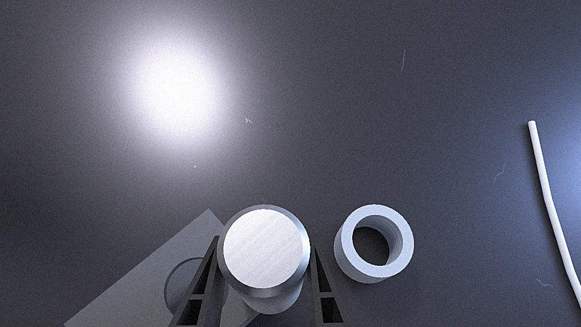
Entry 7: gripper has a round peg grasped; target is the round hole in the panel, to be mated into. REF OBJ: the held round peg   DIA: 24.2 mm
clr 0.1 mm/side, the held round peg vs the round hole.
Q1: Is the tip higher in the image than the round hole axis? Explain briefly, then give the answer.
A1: Tip at [270, 281], round hole at [196, 289]
Gap along the axis ≈ 0.7 mm
Pushed straight in, it lands at [270, 281]
Its miss has a component of 8.1 px toward the top of the picture
Scale that way ≈ 2.69 px/mm
Offset = 8.1 / 2.69 = 3.0 mm
=> Yes
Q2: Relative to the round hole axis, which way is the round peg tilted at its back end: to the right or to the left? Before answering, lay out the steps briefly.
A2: Tip at [270, 281]
50 mm back along its center line: [264, 255]
If it were straight, that would be at [272, 259]
The difference has a component of 8.0 px to the left
At about 3.62 px/mm, that's 8.0 / 3.62 = 2.2 mm
Its back end leans asin(2.2 / 50) = 3° that way, so its tip points to the right
=> Left
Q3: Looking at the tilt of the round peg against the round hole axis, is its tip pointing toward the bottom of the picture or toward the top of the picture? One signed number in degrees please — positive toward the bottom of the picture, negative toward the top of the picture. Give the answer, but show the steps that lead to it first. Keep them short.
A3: Tip at [270, 281]
50 mm back along its center line: [264, 255]
If it were straight, that would be at [272, 259]
The difference has a component of 4.4 px toward the top of the picture
At about 3.65 px/mm, that's 4.4 / 3.65 = 1.2 mm
Its back end leans asin(1.2 / 50) = 1° that way, so its tip points toward the bottom of the picture
=> 1
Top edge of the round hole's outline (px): [199, 257]
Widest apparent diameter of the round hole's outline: 68 px
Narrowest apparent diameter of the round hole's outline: 63 px
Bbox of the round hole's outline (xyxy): [163, 257, 228, 323]
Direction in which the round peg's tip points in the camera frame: [-0.01, 0.40, 0.91]
